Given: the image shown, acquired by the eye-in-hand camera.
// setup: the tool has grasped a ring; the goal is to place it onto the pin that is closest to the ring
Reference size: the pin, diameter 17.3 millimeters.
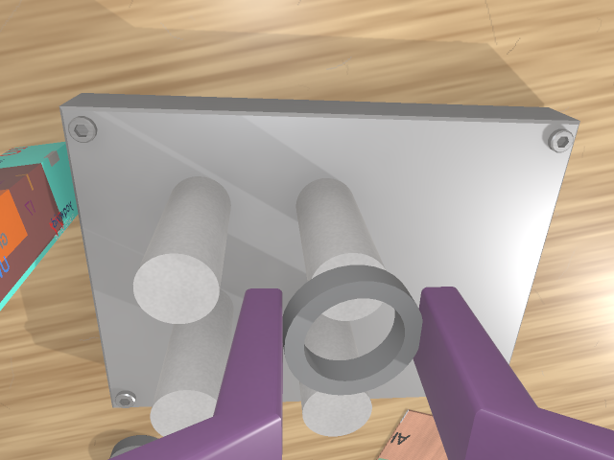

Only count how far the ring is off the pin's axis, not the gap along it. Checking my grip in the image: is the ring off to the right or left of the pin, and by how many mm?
Left, 2.1 mm
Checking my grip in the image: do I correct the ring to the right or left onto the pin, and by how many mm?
Right, 2.1 mm
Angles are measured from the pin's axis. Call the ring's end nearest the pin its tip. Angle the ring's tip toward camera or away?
away
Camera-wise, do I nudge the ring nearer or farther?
farther
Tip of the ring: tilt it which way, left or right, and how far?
4° to the right
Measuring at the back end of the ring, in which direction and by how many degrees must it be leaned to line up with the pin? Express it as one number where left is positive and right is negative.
+4°
